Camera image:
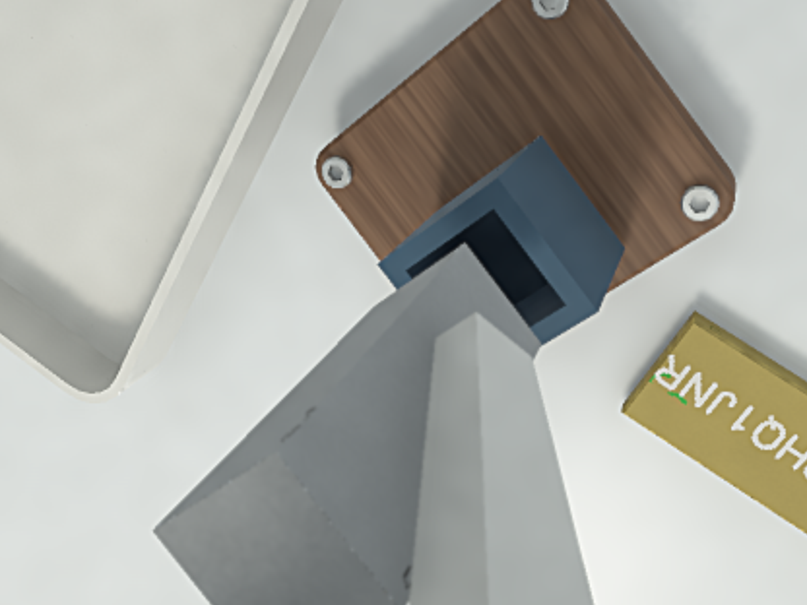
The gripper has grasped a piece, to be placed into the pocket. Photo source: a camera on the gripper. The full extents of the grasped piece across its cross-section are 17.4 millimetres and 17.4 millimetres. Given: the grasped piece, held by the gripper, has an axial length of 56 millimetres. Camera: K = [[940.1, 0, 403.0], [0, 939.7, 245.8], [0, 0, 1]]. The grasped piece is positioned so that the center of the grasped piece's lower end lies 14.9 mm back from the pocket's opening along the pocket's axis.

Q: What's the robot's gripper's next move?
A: It's lined up and straight, so slide it straight in.

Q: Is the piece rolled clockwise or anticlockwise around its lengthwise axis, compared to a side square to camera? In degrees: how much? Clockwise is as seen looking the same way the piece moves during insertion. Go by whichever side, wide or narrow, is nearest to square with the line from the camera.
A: 18 degrees clockwise
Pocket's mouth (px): (483, 287)
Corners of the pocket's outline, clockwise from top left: (405, 270), (493, 208), (566, 305), (474, 361)
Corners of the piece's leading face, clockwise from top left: (374, 305), (465, 242), (541, 344), (447, 400)
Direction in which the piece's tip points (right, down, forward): [0.34, -0.32, 0.89]
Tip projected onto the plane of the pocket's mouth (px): (484, 287)
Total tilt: 0 degrees
